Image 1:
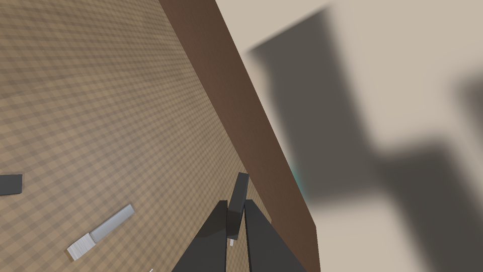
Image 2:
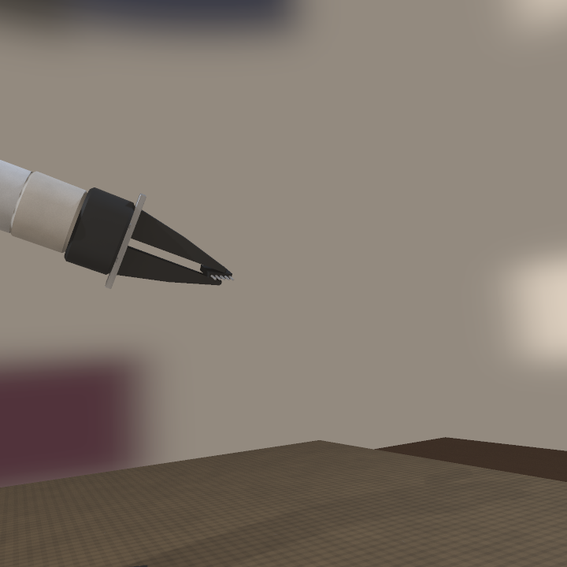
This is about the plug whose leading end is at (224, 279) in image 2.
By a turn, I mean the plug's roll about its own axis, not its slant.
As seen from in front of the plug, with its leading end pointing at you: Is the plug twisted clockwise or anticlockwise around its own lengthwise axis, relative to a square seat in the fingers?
anticlockwise

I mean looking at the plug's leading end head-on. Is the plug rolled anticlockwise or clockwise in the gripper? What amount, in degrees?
13.1 deg anticlockwise

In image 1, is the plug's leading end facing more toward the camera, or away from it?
away

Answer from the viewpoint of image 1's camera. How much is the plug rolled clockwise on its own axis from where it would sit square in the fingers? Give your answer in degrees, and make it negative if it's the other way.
13.1

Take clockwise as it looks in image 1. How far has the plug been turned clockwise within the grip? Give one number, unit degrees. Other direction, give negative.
13.1
